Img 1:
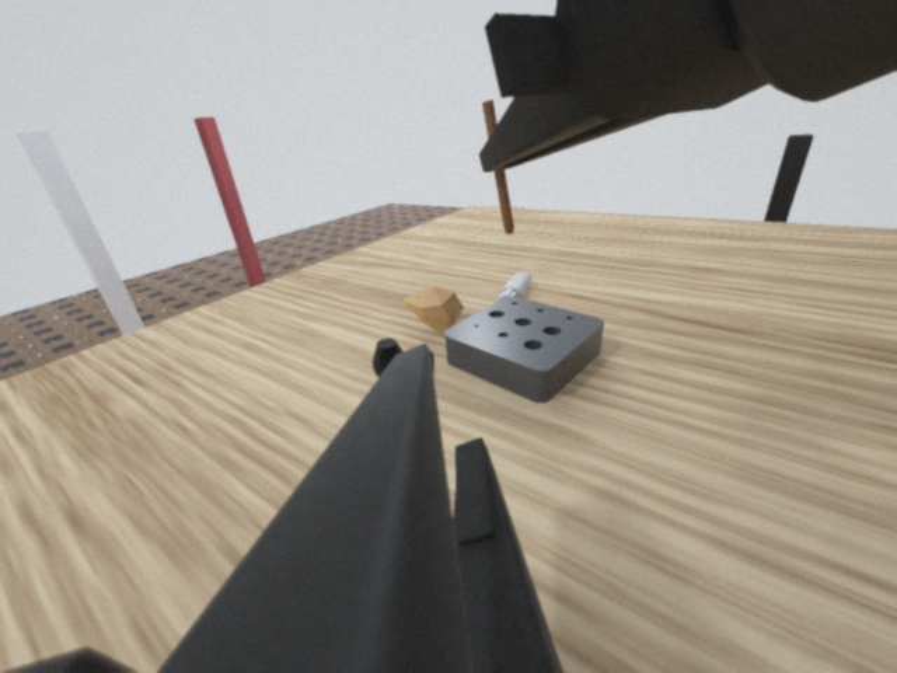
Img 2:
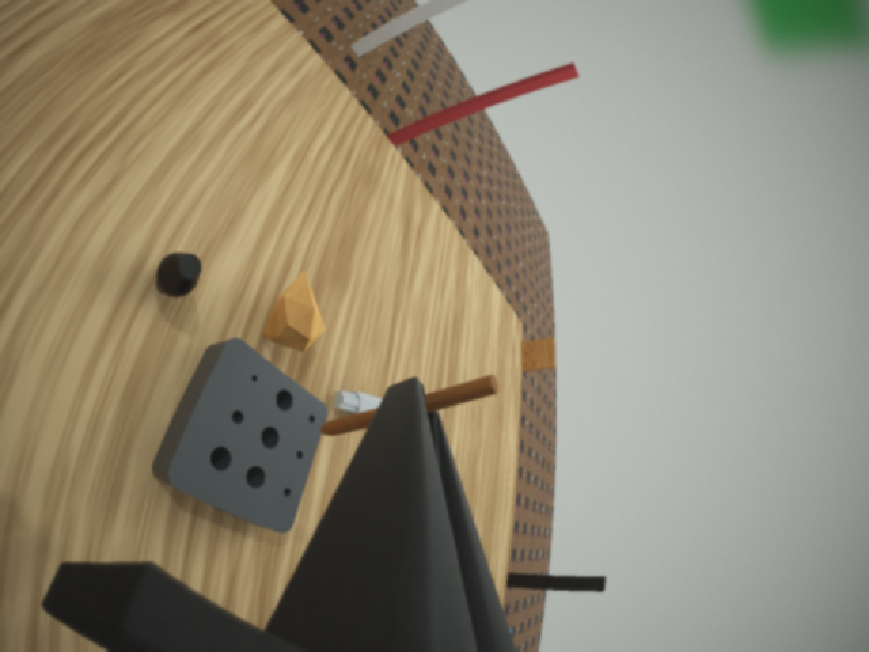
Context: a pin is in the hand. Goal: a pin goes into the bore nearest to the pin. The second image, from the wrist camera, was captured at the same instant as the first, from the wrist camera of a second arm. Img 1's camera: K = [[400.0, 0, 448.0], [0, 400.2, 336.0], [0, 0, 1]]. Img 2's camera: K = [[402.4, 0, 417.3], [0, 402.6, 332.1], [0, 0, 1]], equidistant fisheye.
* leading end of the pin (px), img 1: (510, 233)
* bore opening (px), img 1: (503, 334)
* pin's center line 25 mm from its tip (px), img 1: (501, 185)
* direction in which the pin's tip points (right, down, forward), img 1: [0.23, 0.89, 0.38]
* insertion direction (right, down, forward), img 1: [0.08, 0.88, 0.48]
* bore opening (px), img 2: (237, 417)
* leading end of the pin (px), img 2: (324, 430)
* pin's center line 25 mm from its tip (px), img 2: (380, 415)
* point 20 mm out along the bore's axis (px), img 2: (261, 416)
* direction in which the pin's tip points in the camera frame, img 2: [-0.84, 0.32, 0.44]
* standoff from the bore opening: 65.6 mm
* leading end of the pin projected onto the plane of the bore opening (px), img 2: (229, 428)
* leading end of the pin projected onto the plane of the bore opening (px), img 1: (510, 339)
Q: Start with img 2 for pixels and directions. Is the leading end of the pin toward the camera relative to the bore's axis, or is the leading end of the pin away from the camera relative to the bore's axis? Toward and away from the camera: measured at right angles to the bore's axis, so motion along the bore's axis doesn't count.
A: toward
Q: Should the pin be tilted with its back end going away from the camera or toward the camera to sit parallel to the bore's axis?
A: toward
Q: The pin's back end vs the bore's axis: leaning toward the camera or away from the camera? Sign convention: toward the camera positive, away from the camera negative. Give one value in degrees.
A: -2.6
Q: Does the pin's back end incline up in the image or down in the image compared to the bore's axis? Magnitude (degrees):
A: up, 9.8°
